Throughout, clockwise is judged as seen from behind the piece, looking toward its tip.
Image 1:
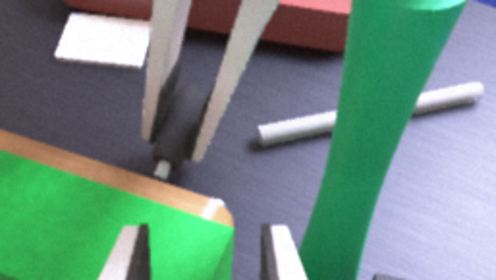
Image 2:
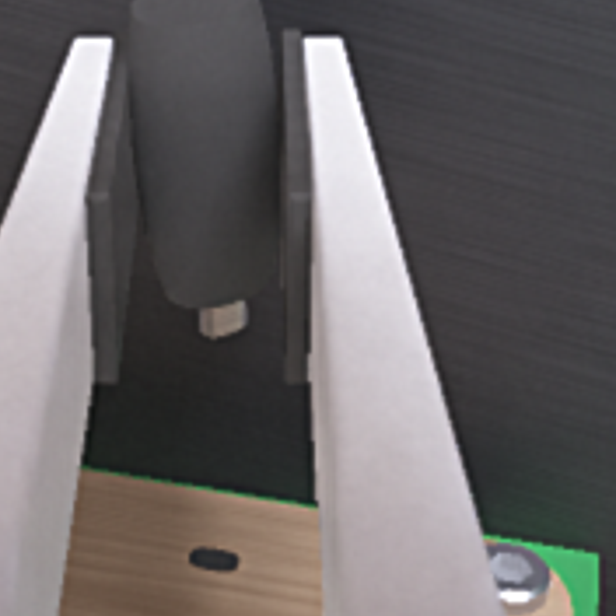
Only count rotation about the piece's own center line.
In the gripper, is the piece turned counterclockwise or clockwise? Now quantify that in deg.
Counterclockwise, 23.4°
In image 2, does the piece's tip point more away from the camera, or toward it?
Away
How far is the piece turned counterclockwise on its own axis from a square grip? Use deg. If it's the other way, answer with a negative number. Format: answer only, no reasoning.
23.4
